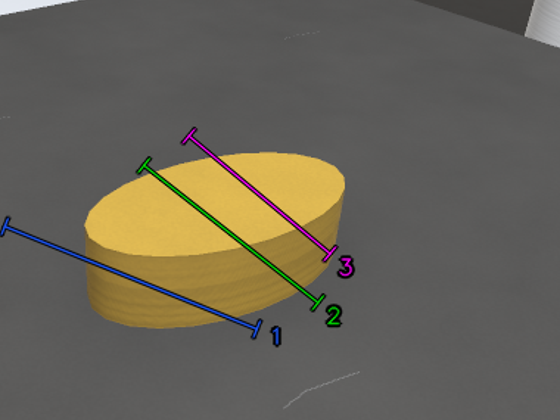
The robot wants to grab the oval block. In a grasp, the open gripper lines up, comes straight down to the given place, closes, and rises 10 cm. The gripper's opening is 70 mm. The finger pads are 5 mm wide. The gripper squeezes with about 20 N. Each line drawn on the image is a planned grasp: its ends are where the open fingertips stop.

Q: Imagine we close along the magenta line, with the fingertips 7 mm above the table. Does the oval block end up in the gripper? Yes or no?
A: No
